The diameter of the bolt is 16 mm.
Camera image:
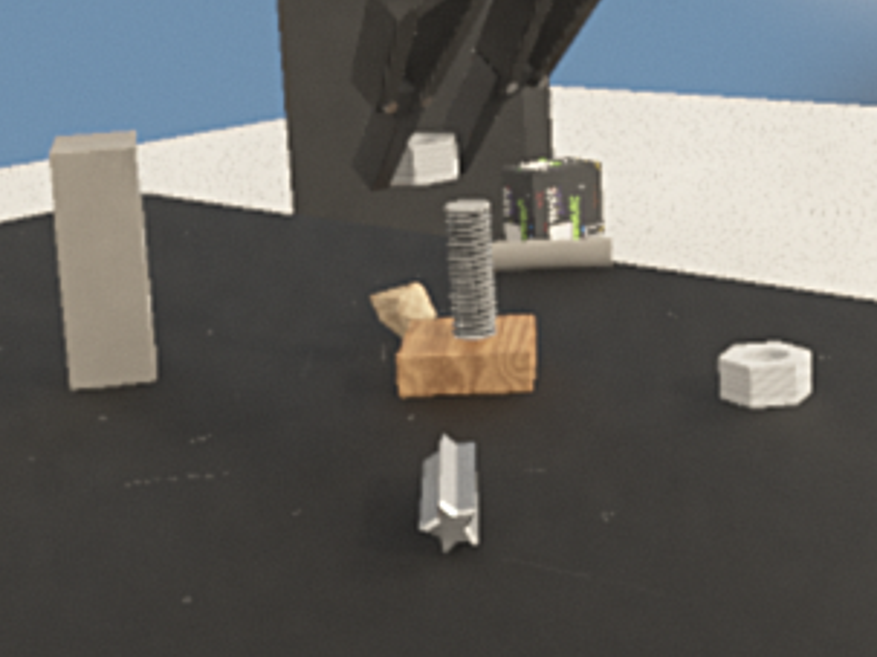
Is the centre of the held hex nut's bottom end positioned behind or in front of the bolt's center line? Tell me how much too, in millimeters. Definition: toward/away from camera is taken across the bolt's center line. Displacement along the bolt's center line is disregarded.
Unclear from this view: somewhere between 17.0 mm behind and 40.0 mm behind. A closer look or another angle would help.
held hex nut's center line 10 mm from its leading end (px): [417, 150]
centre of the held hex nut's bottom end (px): [420, 178]
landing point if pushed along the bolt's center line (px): [421, 197]
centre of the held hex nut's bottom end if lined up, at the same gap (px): [466, 185]
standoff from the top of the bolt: 6.7 mm
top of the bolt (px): [467, 204]
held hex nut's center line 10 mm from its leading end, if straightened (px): [418, 150]
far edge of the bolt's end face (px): [466, 200]
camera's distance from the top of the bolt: 64.4 cm
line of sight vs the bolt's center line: 80°

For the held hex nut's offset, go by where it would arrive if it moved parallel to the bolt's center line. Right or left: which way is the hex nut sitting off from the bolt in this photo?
left

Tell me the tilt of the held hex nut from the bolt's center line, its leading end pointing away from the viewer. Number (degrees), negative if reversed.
-1
